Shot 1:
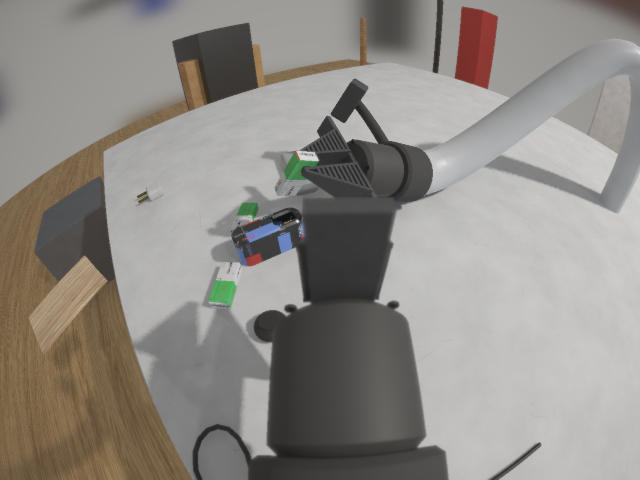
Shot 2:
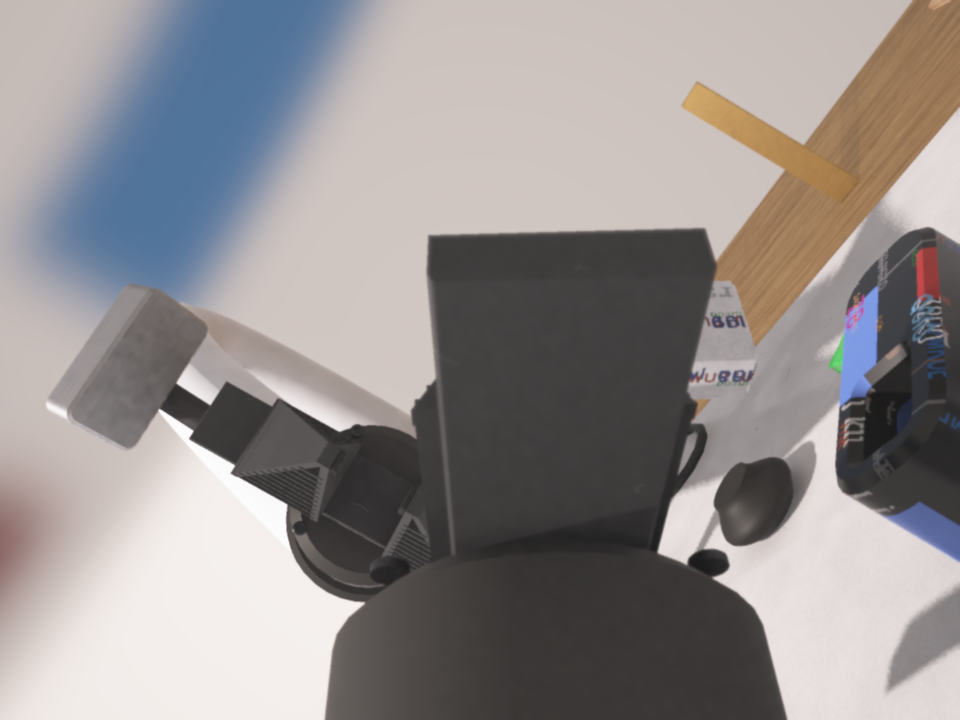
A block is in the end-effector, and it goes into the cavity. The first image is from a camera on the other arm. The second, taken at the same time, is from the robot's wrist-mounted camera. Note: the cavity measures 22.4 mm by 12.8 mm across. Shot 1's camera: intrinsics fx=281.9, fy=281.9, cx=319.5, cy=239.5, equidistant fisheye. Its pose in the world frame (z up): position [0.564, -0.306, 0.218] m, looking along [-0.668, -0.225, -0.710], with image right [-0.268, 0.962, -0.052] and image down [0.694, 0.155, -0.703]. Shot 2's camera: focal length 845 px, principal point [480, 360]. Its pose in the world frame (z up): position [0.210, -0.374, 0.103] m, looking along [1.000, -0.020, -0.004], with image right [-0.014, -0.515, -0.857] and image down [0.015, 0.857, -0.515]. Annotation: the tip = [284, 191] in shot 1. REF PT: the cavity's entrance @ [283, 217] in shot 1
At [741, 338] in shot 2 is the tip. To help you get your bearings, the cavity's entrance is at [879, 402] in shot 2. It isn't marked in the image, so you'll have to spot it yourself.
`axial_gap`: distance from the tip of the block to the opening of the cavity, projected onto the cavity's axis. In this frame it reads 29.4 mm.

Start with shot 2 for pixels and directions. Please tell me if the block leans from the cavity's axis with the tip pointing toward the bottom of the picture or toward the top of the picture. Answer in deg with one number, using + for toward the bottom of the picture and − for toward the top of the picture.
-32
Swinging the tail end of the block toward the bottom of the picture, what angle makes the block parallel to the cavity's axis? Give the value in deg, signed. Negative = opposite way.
-32
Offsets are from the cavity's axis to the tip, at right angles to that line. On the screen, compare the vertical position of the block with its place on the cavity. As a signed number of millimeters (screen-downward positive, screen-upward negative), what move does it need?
-2.9 mm
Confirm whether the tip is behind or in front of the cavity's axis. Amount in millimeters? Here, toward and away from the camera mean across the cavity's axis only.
4.7 mm in front
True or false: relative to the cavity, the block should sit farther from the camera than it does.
True
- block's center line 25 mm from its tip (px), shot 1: [295, 174]
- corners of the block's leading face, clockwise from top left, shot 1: [274, 188], [291, 188], [294, 195], [277, 195]
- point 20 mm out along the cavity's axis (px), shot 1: [280, 201]
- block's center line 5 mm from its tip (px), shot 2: [713, 338]
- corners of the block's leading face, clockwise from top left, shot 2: [734, 284], [759, 358], [747, 393], [725, 320]
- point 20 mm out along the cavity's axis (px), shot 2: [787, 347]
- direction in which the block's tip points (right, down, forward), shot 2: [1.00, -0.02, -0.01]
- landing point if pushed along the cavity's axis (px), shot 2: [879, 421]
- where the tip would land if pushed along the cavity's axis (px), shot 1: [288, 215]
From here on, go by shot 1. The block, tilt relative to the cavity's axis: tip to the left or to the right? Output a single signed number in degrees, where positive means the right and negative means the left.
-28
